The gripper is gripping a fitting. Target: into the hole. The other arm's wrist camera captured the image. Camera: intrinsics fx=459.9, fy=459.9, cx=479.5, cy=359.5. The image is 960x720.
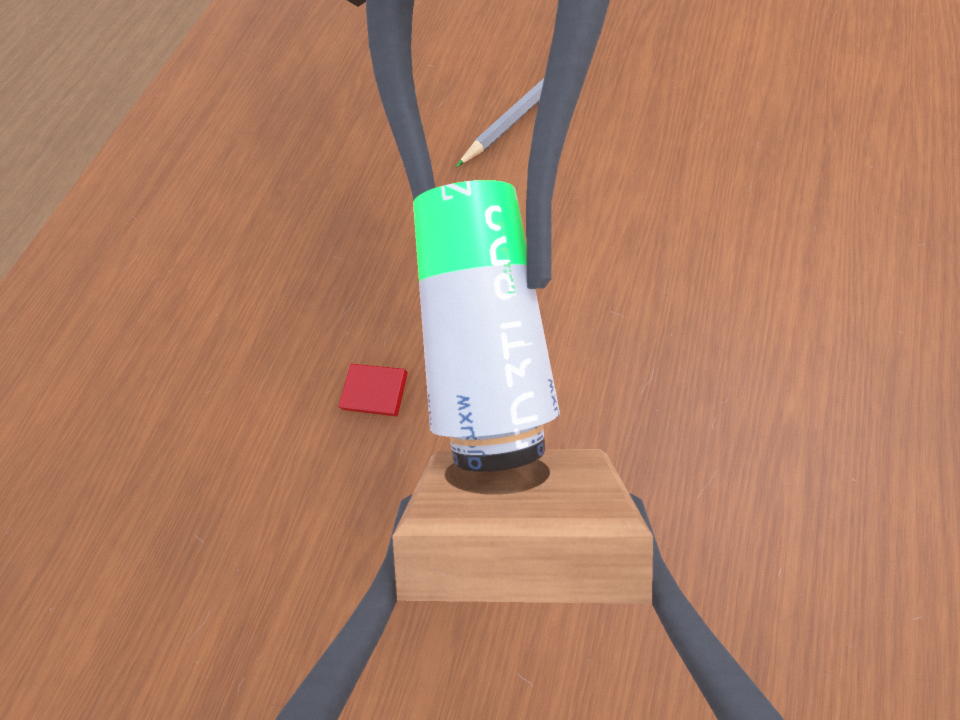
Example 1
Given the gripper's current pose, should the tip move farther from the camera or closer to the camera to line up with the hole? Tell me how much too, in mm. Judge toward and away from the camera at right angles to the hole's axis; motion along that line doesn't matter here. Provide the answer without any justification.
closer, 0.8 mm
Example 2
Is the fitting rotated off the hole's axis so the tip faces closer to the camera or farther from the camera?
closer
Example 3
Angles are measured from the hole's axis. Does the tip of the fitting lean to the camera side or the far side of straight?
It leans to the camera side, by 5°.
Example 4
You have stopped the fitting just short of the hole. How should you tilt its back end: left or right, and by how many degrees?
Right, 6°
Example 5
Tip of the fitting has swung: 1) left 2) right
2
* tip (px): (499, 456)
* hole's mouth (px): (497, 471)
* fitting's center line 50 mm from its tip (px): (471, 248)
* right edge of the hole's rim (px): (549, 469)
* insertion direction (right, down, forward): [0.04, 0.99, 0.15]
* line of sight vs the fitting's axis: 74 degrees
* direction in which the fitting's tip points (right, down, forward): [0.14, 0.99, 0.07]
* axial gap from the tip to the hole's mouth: 3.3 mm
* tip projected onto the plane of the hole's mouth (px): (500, 469)
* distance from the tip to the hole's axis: 1.1 mm
